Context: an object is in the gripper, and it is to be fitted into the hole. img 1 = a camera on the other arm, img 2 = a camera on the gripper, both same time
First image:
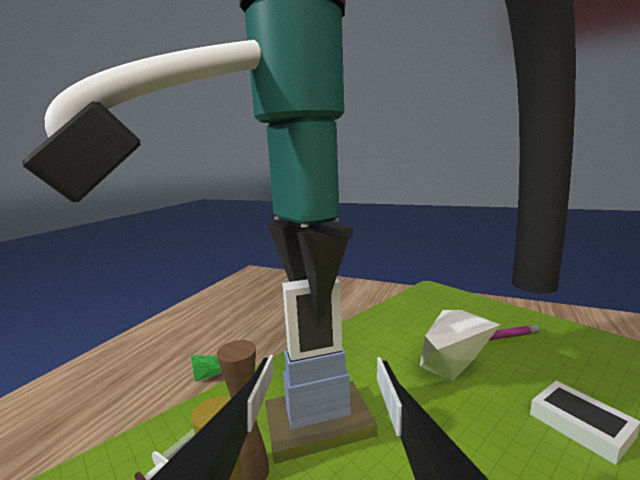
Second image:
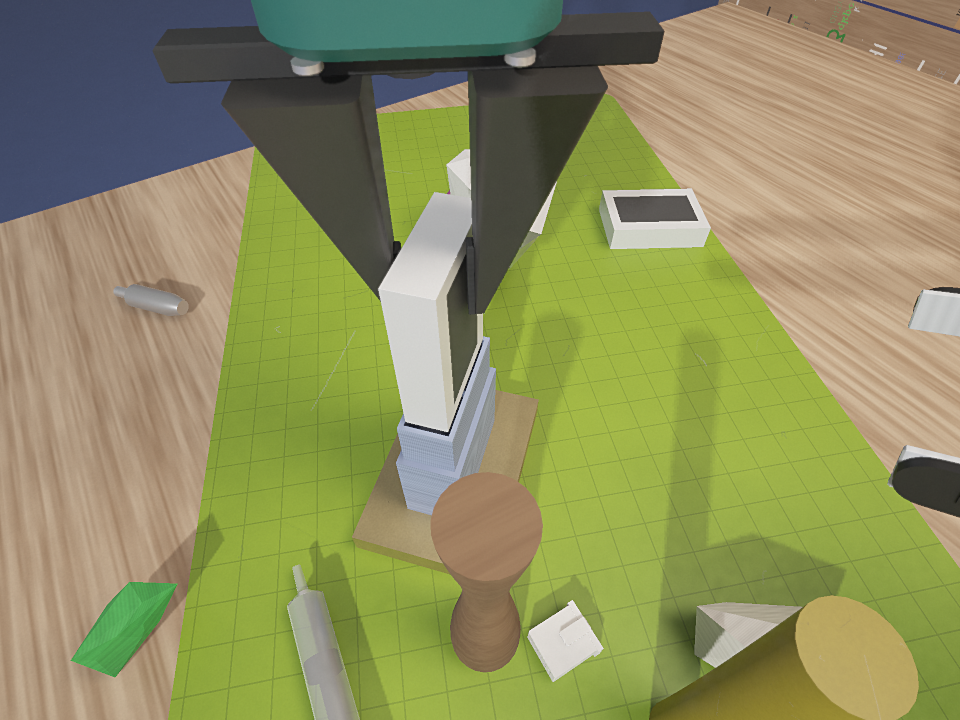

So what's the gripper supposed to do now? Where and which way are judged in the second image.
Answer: It's lined up and straight, so slide it straight in.
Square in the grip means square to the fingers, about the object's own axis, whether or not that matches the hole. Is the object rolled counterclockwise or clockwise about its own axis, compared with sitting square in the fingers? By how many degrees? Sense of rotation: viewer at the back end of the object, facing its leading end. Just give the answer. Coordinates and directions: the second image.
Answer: 21° clockwise
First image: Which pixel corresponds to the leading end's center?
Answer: x=314, y=350
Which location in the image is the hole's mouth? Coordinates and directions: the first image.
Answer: x=314, y=351
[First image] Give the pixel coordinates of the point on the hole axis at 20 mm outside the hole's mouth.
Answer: x=313, y=327
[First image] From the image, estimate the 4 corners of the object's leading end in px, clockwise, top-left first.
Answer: x=287, y=350, x=336, y=341, x=342, y=350, x=291, y=360
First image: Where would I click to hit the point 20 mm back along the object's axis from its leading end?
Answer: x=313, y=326
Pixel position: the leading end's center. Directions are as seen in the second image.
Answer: x=446, y=377
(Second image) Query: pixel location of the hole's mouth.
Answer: x=446, y=380
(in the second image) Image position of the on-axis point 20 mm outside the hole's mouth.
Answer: x=442, y=338
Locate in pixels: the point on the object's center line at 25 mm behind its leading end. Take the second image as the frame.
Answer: x=442, y=323
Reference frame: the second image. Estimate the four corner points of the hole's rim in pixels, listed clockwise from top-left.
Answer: x=444, y=331, x=484, y=340, x=448, y=436, x=403, y=425
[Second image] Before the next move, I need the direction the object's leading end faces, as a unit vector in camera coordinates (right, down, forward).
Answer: [0.00, 0.63, 0.77]
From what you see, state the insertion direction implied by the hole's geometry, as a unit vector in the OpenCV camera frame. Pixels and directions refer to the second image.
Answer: [0.00, 0.63, 0.77]
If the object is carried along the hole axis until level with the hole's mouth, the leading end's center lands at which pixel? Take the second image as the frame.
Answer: x=446, y=379
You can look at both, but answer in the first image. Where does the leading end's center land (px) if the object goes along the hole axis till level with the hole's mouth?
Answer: x=315, y=351
